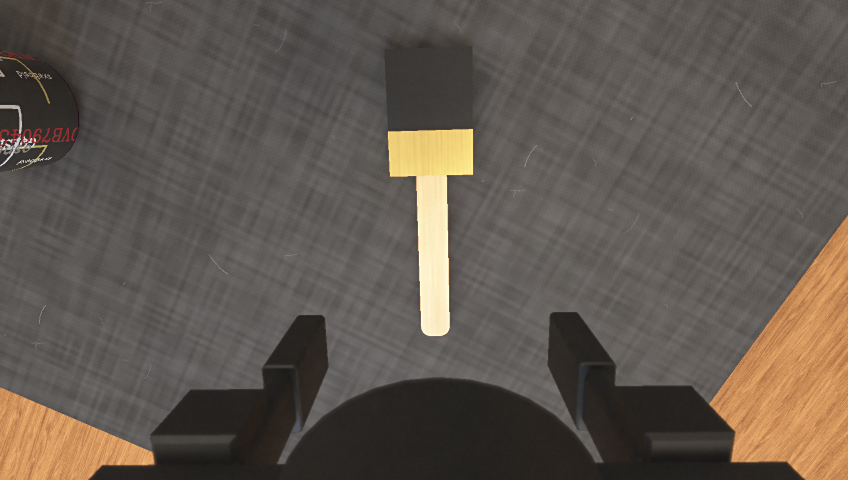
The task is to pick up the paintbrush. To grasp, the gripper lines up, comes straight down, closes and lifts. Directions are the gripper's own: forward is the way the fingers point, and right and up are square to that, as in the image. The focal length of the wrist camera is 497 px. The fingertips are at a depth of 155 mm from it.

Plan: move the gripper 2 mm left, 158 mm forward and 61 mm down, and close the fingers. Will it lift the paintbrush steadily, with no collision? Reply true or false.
true

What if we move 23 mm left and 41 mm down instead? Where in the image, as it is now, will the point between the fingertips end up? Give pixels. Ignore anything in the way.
[369, 454]

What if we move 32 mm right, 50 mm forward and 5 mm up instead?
[515, 275]

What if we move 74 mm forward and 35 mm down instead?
[436, 339]

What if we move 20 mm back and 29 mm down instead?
[439, 464]

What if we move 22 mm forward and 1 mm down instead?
[436, 315]

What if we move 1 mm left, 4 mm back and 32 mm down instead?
[434, 440]

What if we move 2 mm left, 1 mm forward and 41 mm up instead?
[426, 211]
